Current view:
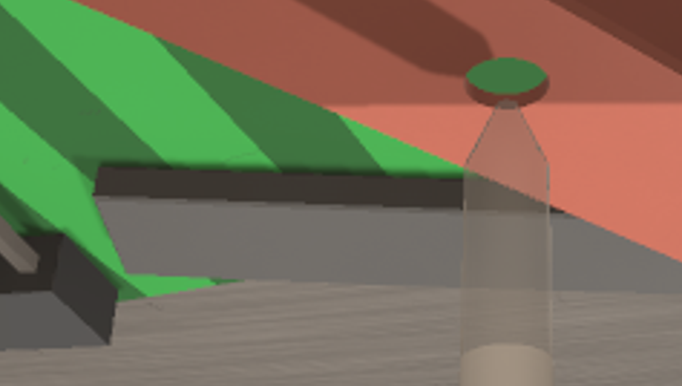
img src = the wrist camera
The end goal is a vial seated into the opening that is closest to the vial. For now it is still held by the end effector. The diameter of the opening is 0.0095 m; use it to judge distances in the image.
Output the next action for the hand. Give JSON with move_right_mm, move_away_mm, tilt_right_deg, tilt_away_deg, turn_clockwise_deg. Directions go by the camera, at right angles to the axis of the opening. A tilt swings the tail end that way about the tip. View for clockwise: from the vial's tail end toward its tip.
{"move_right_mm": 0.0, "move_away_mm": -0.1, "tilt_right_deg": 0, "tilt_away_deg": 0, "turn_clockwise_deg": 0}
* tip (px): (507, 105)
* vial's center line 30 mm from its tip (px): (506, 360)
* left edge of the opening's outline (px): (463, 84)
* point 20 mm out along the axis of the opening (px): (507, 243)
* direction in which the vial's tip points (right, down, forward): [0.00, -0.86, 0.50]
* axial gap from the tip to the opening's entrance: 3 mm
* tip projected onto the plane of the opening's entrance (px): (506, 84)
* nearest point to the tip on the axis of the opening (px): (506, 105)
